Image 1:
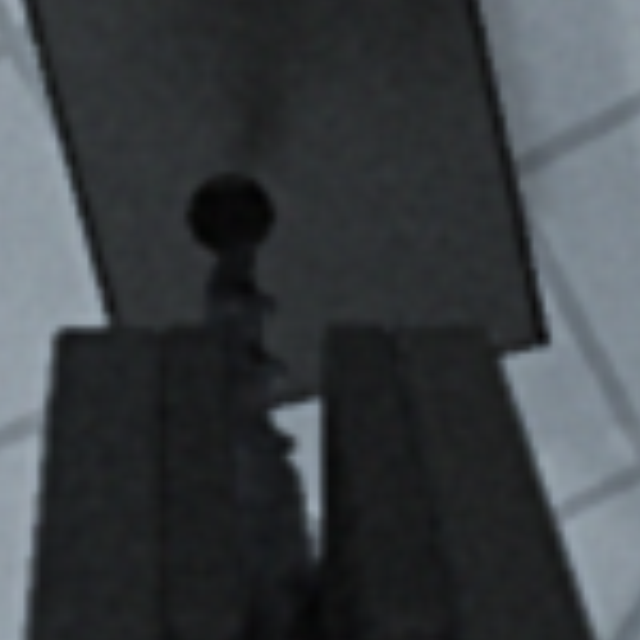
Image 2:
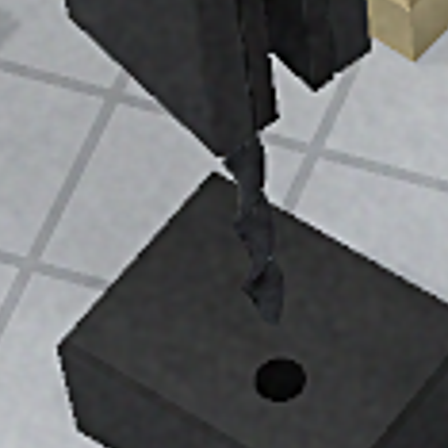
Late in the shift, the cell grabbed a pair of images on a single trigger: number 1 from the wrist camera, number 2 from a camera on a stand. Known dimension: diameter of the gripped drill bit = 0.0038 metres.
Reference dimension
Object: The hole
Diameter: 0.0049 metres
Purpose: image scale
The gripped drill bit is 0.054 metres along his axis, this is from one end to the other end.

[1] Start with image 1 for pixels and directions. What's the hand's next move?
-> It's lined up and straight, so push it straight in.
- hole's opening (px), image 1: (230, 215)
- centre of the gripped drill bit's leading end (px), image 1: (236, 270)
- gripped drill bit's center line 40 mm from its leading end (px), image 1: (270, 591)
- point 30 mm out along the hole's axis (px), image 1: (248, 405)
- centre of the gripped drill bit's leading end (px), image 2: (267, 309)
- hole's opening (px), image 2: (280, 379)
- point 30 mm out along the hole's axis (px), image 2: (250, 192)
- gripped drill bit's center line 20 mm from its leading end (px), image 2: (247, 180)
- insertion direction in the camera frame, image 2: [0.02, 0.51, 0.86]
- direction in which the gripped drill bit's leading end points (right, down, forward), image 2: [0.02, 0.51, 0.86]
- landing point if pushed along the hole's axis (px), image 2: (277, 377)
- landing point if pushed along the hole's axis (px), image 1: (230, 208)
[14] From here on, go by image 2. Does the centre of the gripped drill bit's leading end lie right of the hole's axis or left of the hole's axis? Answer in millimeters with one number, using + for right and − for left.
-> -0.2
